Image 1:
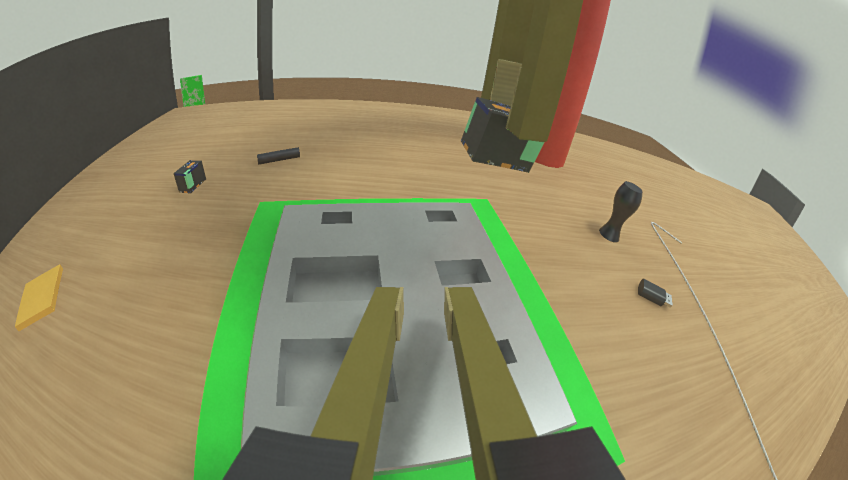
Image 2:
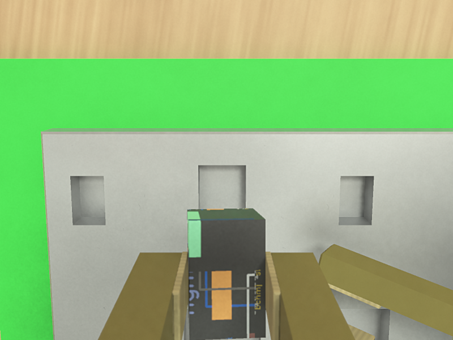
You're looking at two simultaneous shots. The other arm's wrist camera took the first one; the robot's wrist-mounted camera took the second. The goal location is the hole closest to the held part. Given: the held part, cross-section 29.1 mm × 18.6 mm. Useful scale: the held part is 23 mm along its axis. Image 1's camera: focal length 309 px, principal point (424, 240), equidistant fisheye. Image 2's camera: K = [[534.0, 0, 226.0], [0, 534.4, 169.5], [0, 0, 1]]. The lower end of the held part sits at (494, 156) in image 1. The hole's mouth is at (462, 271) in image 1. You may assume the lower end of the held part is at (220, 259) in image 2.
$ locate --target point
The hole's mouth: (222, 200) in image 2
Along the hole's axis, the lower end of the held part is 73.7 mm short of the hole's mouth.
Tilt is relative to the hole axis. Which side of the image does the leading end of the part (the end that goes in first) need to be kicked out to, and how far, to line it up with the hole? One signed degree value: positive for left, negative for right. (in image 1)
-9°

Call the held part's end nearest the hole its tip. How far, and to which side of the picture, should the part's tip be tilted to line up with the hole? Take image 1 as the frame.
9° to the right

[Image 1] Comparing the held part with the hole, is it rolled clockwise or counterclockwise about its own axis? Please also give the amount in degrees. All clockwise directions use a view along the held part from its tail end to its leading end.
0°
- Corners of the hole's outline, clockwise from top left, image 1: (434, 261), (480, 258), (491, 281), (441, 285)
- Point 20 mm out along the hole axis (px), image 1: (469, 245)
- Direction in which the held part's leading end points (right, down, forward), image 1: [-0.26, 0.71, 0.66]
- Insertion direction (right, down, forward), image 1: [-0.12, 0.77, 0.63]
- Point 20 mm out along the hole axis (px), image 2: (221, 213)
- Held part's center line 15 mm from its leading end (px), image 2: (224, 272)
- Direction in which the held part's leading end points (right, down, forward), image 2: [-0.09, -0.05, 1.00]
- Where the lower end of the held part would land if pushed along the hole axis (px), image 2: (222, 199)
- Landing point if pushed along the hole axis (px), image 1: (463, 271)

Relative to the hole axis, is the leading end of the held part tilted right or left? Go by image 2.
Left

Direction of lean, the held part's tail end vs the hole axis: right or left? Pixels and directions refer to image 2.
Right
